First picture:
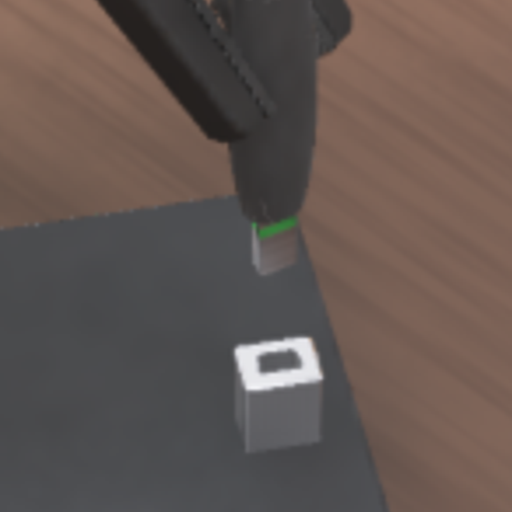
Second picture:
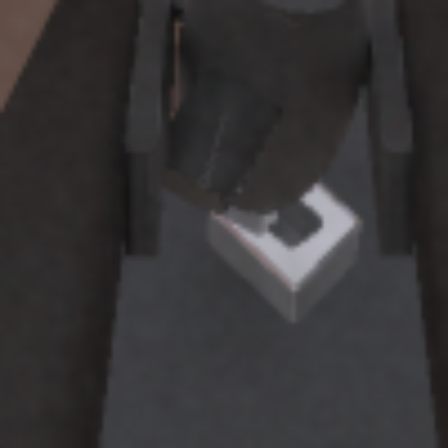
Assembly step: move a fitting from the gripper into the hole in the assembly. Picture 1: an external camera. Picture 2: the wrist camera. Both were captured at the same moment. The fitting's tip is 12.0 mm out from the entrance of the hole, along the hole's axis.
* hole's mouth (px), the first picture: (278, 361)
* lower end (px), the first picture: (273, 262)
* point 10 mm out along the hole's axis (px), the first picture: (280, 298)
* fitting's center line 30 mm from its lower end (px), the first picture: (271, 74)
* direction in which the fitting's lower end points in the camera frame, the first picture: [-0.03, 0.59, 0.80]
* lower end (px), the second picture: (243, 206)
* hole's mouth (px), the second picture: (283, 213)
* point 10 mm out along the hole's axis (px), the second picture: (284, 174)
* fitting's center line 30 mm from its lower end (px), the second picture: (270, 56)
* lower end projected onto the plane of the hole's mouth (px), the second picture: (244, 251)
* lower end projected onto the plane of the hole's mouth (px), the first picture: (272, 337)

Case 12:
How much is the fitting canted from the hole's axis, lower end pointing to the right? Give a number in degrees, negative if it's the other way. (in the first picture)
1

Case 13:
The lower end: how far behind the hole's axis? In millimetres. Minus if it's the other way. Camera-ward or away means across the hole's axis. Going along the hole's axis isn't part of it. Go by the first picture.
3.5

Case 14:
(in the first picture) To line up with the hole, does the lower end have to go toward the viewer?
yes

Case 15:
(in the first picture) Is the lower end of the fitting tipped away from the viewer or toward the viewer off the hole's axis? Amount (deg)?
away, 3°

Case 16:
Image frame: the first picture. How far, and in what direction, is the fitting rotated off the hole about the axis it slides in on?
15 degrees counterclockwise

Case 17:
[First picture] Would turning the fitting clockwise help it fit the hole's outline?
Yes.
